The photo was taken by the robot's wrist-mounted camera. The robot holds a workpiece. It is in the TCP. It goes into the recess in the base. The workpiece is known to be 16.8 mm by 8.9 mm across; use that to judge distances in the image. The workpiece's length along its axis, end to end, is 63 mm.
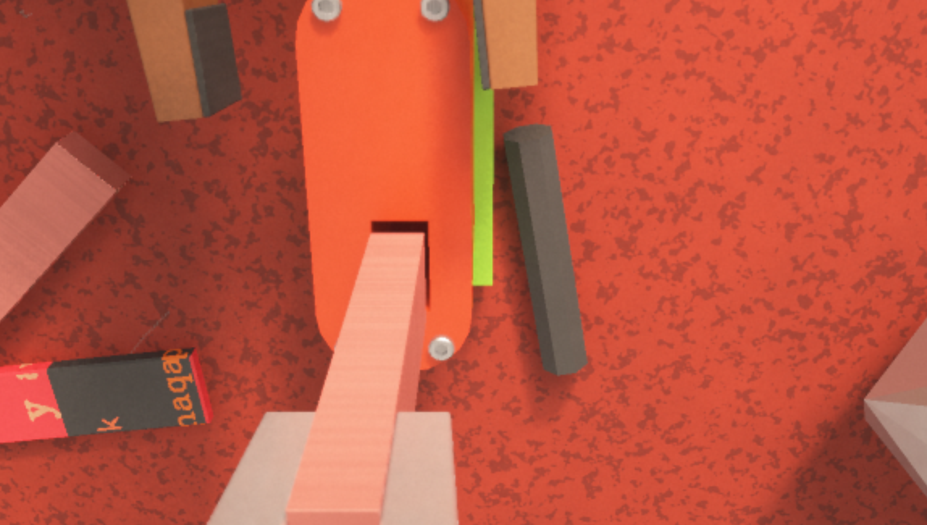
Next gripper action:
It's lined up and straight, so push it straight in.
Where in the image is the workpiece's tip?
(399, 277)
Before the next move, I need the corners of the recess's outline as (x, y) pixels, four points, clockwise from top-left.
(370, 220), (428, 220), (430, 311), (374, 311)
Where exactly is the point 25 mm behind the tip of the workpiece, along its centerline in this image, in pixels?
(382, 360)
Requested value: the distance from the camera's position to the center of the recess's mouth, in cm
14.8 cm
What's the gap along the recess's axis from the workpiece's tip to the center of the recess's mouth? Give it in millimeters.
3.7 mm
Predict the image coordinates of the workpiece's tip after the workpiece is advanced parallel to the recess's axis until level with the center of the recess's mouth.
(401, 267)
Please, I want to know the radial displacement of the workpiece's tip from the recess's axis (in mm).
0.0
